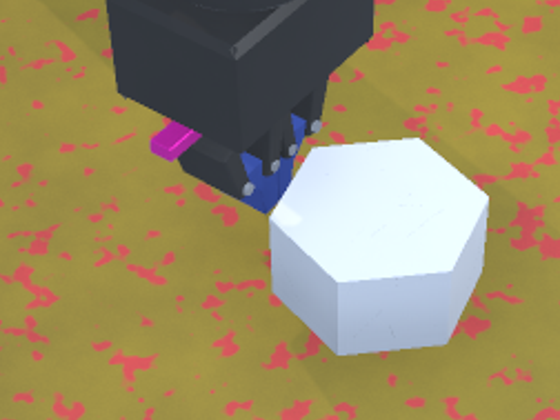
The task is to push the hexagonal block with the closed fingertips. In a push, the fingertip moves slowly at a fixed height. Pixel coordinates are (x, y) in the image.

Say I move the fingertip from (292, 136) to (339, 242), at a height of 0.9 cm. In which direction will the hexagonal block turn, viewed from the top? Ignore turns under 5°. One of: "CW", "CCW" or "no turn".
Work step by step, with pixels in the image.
In the image, it goes mostly down.
The center of mass is at (378, 245). Projected to the push's height, it's at (378, 265).
The push's line passes left of the center of mass.
Pushing down, left of the center of mass, turns it counterclockwise.
Answer: CCW
